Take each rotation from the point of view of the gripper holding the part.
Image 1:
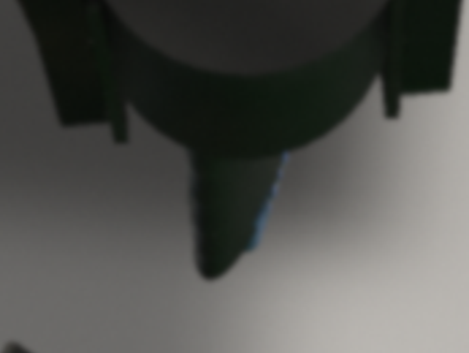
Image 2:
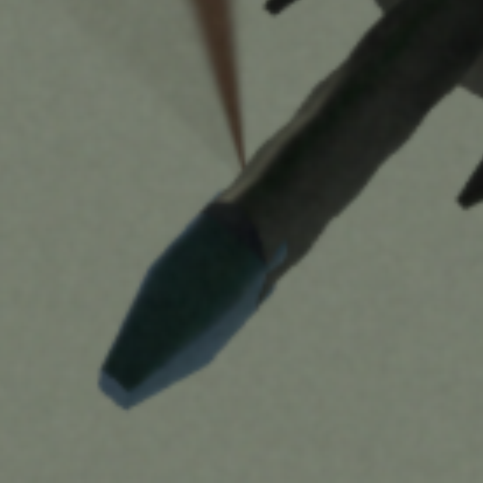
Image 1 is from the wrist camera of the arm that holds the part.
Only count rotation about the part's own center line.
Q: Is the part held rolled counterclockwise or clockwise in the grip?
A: Clockwise
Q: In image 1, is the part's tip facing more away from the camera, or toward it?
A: Away
